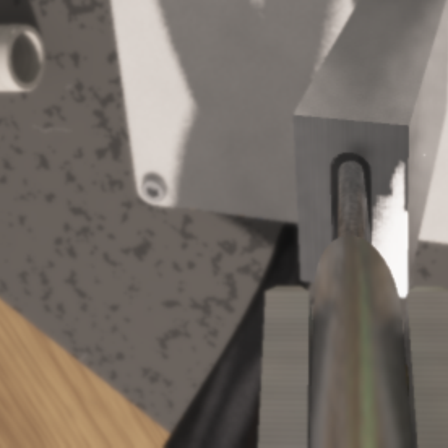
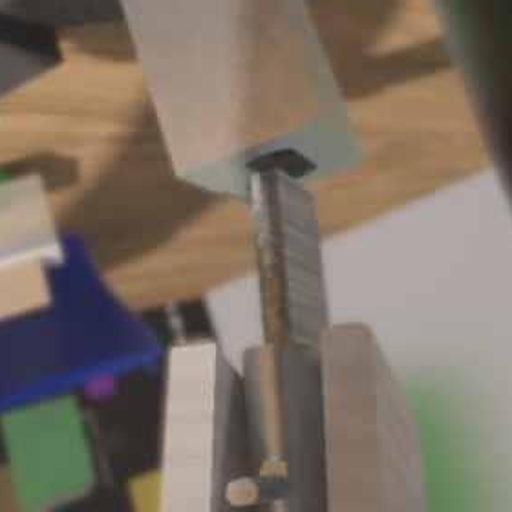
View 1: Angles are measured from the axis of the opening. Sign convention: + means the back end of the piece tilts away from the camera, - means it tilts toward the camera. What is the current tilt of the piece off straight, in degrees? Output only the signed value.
+3
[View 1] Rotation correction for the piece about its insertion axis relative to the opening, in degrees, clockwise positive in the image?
+5
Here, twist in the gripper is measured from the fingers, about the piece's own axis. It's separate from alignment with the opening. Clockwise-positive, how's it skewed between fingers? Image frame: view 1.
-5°
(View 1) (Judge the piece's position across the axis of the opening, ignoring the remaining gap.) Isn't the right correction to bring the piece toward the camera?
No
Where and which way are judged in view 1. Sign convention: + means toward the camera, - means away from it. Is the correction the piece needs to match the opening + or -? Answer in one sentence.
The correction is -.
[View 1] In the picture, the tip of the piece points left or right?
left
